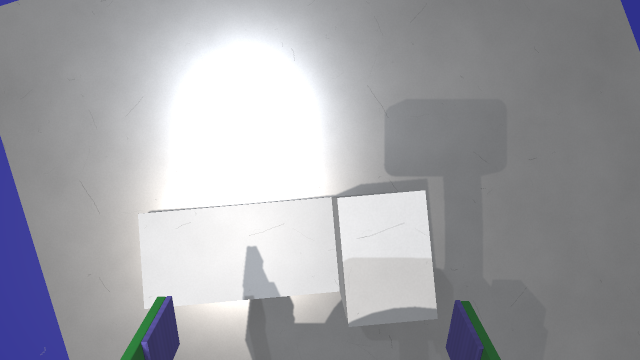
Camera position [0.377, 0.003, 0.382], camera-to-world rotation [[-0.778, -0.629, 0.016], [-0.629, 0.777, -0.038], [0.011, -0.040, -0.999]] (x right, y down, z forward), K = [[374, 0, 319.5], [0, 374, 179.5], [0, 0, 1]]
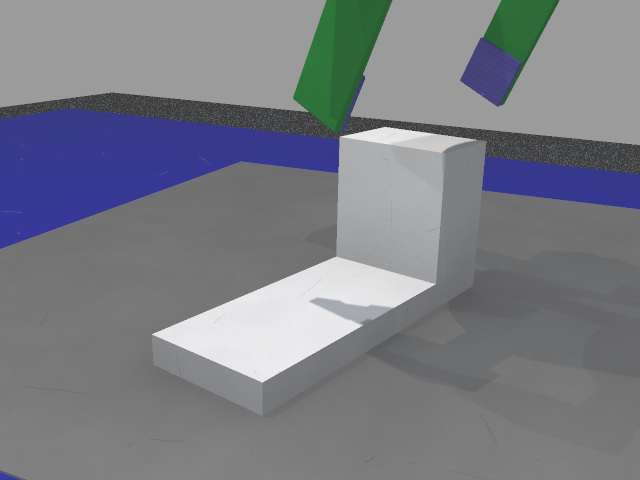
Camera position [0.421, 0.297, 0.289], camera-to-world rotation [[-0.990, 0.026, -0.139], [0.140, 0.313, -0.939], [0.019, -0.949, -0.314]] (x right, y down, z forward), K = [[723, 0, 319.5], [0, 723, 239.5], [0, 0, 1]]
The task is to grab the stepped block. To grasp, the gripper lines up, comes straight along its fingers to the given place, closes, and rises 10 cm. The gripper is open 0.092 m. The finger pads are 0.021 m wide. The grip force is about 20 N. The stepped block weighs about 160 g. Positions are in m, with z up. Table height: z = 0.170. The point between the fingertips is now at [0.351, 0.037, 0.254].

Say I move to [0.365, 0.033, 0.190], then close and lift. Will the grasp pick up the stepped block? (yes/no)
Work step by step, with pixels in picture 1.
Open fingertips: [207, 253] and [388, 256]
Their height above the table: 0.020 m
Way in: a finger hits the stepped block at [410, 320].
Answer: no
